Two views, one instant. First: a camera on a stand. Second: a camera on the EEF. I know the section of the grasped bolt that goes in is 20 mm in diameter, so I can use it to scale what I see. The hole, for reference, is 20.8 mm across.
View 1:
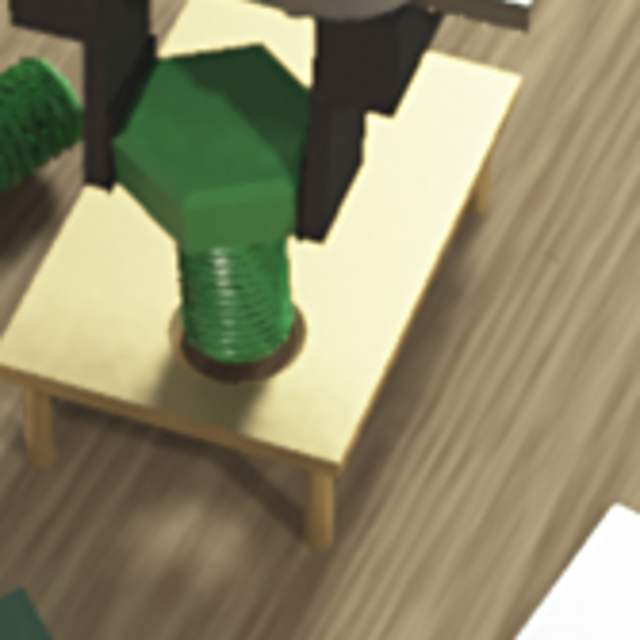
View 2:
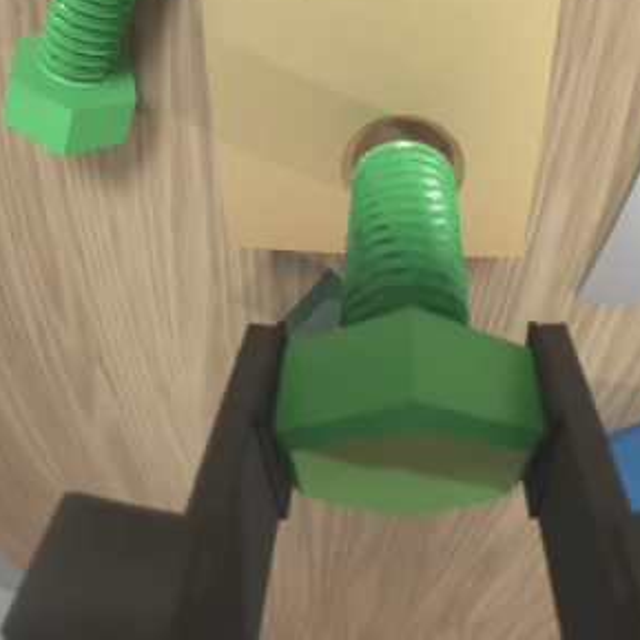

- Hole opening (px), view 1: (237, 331)
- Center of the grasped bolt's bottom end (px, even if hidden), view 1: (237, 318)
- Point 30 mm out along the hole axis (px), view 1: (235, 217)
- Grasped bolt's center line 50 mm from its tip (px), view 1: (224, 152)
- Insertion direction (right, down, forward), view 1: [-0.04, 0.59, 0.81]
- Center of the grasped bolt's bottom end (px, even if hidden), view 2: (403, 179)
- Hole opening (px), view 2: (402, 171)
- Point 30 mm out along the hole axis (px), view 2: (402, 269)
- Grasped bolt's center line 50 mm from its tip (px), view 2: (407, 414)
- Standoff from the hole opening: 3.4 mm
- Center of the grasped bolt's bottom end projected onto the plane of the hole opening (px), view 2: (403, 170)
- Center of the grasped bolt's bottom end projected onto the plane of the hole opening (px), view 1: (238, 331)
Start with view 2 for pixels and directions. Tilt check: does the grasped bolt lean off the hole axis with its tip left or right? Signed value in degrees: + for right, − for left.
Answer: -1
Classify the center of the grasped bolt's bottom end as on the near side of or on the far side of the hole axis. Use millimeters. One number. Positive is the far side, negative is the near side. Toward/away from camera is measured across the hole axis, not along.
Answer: -0.1
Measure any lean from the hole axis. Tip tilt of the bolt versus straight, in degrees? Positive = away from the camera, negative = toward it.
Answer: -8°
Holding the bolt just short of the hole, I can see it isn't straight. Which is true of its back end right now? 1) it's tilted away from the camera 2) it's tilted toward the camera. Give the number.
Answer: 1
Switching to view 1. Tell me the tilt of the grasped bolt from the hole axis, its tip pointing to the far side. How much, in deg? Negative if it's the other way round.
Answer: 7
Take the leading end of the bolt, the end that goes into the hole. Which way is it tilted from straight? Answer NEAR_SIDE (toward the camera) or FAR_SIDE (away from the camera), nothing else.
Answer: FAR_SIDE
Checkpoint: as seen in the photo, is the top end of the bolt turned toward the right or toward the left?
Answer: left
